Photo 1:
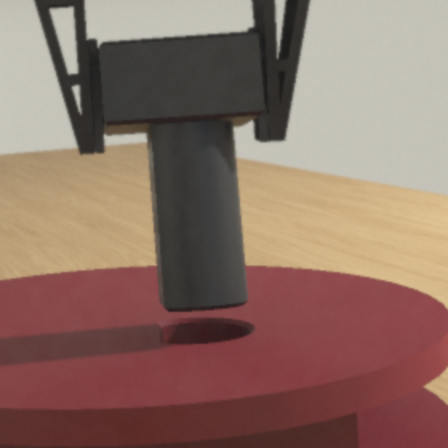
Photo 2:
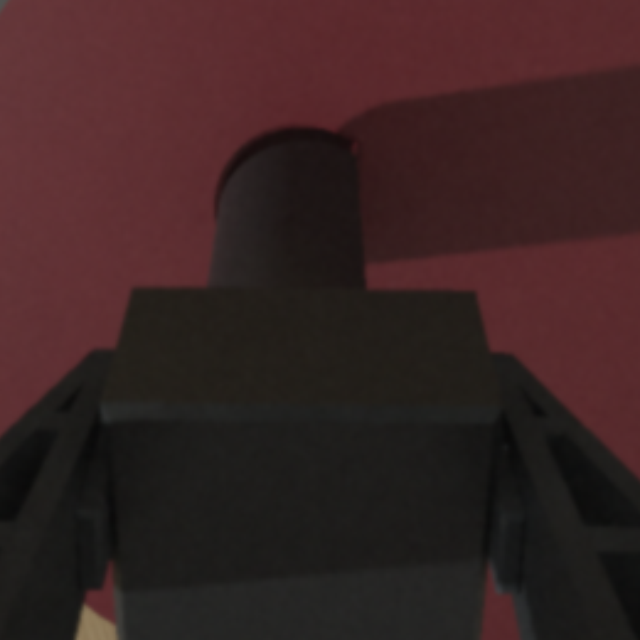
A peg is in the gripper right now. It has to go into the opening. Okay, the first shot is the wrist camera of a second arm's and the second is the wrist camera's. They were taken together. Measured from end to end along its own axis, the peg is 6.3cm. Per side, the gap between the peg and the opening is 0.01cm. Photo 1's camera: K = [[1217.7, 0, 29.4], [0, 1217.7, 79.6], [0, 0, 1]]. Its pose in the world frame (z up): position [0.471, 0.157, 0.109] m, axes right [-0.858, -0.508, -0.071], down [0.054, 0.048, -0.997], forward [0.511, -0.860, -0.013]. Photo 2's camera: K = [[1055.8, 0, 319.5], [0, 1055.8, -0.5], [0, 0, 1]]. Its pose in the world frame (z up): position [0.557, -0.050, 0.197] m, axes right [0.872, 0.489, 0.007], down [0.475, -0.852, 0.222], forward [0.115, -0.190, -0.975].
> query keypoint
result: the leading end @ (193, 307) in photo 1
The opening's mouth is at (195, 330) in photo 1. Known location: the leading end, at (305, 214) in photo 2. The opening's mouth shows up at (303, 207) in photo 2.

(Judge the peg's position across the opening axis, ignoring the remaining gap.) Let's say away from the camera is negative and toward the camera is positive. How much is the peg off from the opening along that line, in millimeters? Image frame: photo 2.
+1.5 mm

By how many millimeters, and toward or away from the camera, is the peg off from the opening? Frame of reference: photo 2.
1.5 mm toward the camera.

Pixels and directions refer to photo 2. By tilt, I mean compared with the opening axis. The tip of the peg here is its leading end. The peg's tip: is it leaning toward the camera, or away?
toward

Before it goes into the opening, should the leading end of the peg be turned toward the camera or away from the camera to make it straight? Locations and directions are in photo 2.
away

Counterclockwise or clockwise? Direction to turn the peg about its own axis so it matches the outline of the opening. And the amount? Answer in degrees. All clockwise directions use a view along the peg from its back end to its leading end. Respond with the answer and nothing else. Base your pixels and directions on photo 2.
2.6 degrees clockwise
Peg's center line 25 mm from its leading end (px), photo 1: (184, 202)
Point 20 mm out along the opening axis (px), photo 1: (189, 247)
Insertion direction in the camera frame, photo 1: [0.07, 1.00, 0.01]
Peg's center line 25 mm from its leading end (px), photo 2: (303, 317)
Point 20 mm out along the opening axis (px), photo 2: (302, 267)
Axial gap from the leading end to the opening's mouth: 5.8 mm
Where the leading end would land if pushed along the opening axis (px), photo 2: (305, 198)
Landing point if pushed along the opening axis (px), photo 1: (195, 331)
